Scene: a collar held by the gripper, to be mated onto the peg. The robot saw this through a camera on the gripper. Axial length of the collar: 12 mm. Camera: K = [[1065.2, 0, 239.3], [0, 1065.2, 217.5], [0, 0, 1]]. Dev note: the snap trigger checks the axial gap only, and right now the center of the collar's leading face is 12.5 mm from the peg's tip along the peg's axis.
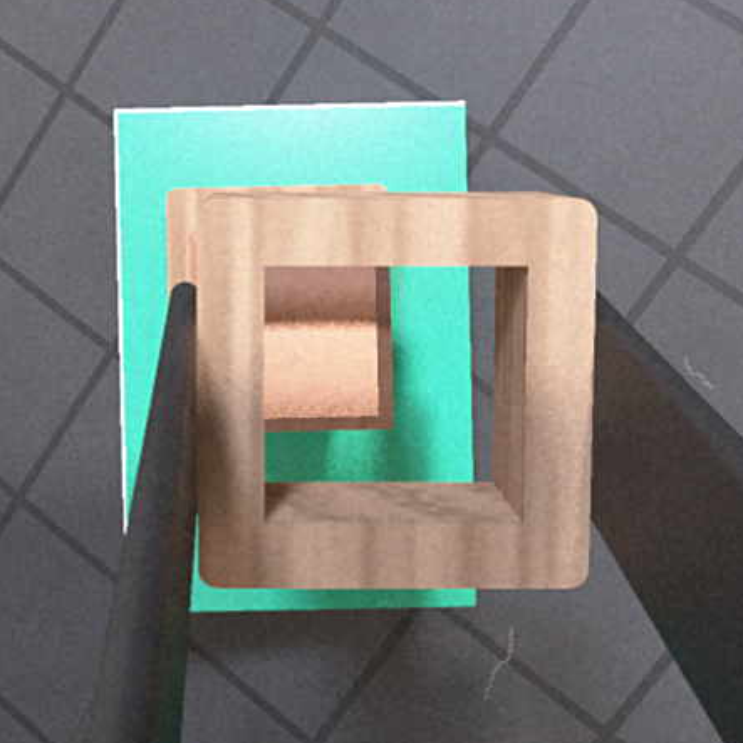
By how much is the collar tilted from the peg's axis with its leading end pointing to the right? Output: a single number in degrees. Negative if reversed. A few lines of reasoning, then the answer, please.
Leading end at (377, 367)
10 mm back along its center line: (391, 389)
If it were straight, that would be at (390, 383)
The difference has a component of 0.9 px to the right
At about 10.46 px/mm, that's 0.9 / 10.46 = 0.1 mm
Its rear end leans asin(0.1 / 10) = 1° that way, so its leading end points to the left
Final answer: -1
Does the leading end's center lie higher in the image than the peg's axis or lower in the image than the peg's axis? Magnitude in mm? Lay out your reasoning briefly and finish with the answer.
Leading end at (377, 367), peg at (291, 333)
Gap along the axis ≈ 12.5 mm
Pushed straight on, it lands at (364, 352)
Its miss has a component of 19.0 px toward the bottom of the picture
Scale that way ≈ 8.55 px/mm
Offset = 19.0 / 8.55 = 2.2 mm
Final answer: Lower, 2.2 mm
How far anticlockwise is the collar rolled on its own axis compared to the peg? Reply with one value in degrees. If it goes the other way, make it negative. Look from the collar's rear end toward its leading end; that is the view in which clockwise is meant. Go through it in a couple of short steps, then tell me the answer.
Across its leading end, its midline runs from (201, 367) to (553, 367)
Matched to the peg, that would run from (201, 371) to (553, 363)
So it's rolled about 1° clockwise
Final answer: -1
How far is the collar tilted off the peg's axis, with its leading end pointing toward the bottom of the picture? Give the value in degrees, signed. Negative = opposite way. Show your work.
Leading end at (377, 367)
10 mm back along its center line: (391, 389)
If it were straight, that would be at (390, 383)
The difference has a component of 6.8 px toward the bottom of the picture
At about 10.44 px/mm, that's 6.8 / 10.44 = 0.7 mm
Its rear end leans asin(0.7 / 10) = 4° that way, so its leading end points toward the top of the picture
Final answer: -4
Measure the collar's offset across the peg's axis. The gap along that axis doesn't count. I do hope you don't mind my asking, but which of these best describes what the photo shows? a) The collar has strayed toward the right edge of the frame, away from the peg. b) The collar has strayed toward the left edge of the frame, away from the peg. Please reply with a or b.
a
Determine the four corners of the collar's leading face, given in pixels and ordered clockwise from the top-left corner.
(201, 192), (557, 192), (550, 539), (202, 539)
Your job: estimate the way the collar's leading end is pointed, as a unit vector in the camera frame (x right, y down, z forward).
[0.00, -0.07, 1.00]
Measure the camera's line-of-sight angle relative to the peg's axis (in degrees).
7 degrees
